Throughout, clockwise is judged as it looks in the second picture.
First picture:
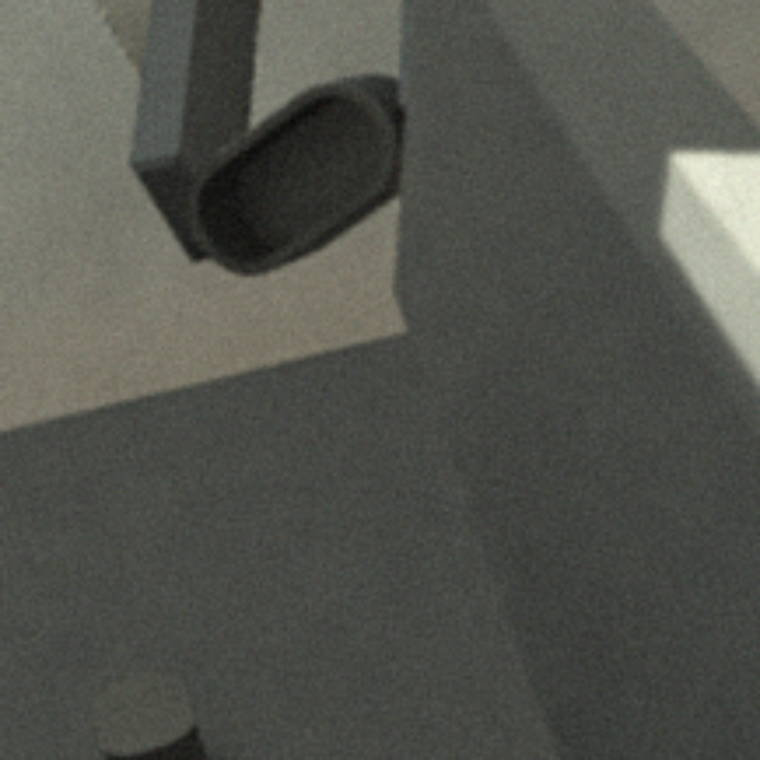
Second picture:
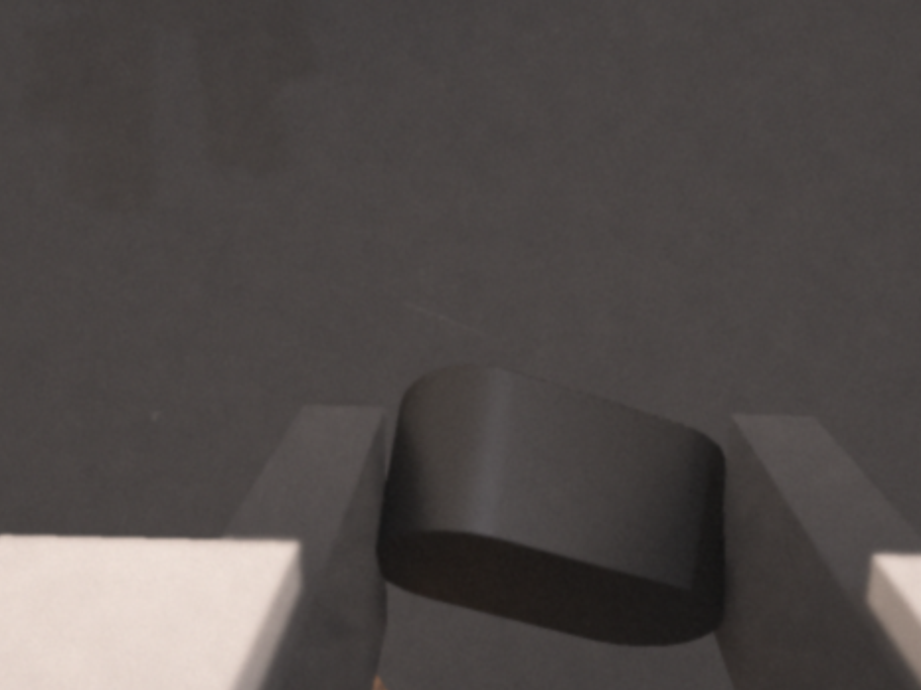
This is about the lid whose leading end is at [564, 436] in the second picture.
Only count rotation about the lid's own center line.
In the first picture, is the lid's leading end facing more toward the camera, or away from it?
Toward

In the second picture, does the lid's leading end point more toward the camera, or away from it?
Away

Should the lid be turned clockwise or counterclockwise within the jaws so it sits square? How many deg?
Counterclockwise, 22 deg
